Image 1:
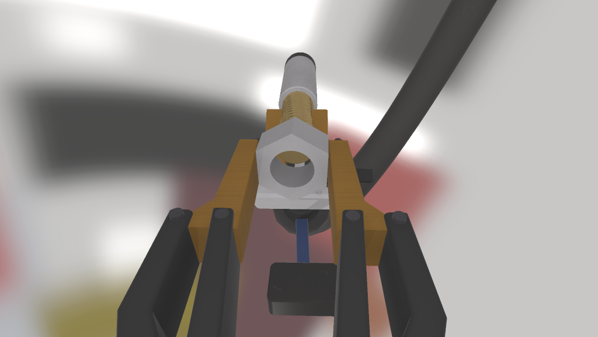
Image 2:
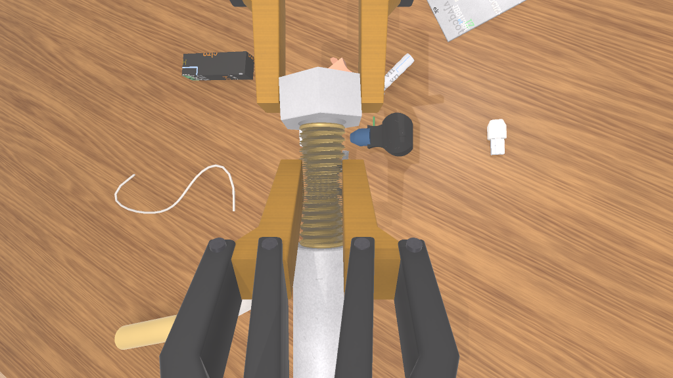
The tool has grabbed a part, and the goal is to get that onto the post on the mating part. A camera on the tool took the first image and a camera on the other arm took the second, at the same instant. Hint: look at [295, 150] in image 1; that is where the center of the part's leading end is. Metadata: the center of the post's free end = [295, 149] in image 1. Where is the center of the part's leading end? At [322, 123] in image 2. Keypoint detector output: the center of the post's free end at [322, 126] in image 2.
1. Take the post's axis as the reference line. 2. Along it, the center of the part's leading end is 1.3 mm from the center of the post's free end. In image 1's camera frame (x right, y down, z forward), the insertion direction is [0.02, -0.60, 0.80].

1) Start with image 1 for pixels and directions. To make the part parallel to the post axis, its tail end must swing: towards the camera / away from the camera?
Away
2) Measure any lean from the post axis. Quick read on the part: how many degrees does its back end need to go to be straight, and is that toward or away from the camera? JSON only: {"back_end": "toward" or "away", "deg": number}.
{"back_end": "away", "deg": 2}
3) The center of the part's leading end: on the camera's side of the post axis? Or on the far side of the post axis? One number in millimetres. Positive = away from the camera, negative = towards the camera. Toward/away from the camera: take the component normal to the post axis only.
0.0
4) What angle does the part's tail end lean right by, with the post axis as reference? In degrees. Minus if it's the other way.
-3
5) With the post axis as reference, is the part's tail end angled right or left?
Left
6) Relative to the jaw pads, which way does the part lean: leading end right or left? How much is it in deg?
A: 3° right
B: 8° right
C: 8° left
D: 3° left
A
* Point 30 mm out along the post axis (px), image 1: [292, 187]
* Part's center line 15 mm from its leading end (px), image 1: [292, 167]
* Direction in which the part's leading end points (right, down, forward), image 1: [0.07, -0.57, 0.82]
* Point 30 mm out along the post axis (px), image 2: [322, 54]
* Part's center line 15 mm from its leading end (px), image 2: [320, 87]
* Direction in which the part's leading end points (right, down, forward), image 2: [0.05, 1.00, -0.03]
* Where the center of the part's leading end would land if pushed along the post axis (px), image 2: [322, 126]
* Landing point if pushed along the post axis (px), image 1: [295, 149]
